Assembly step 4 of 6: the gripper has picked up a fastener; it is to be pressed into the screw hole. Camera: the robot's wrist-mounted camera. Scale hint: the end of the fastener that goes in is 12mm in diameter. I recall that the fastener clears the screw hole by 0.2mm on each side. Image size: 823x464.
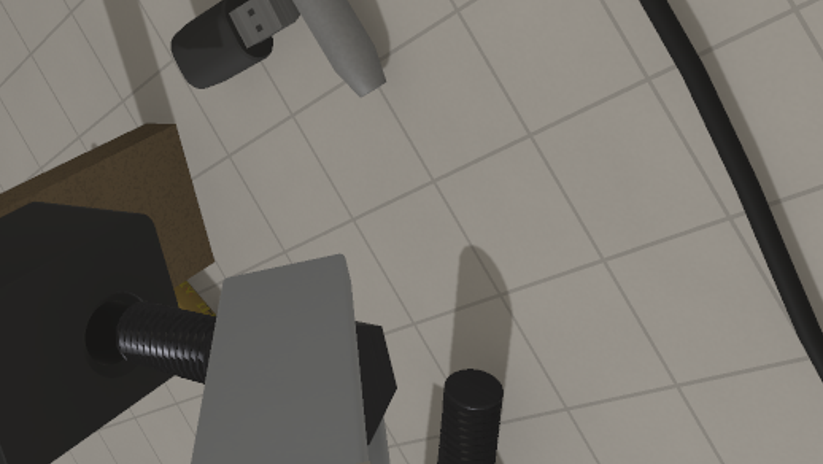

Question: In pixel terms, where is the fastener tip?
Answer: (140, 331)

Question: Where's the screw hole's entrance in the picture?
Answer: (118, 334)

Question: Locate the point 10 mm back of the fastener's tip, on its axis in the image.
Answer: (173, 340)

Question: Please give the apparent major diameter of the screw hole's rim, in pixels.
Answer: 66

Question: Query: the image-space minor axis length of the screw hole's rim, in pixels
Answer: 51

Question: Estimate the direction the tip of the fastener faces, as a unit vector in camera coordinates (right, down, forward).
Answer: [-0.69, -0.03, 0.72]

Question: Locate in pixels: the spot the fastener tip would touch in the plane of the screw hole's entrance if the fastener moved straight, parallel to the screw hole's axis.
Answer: (123, 328)
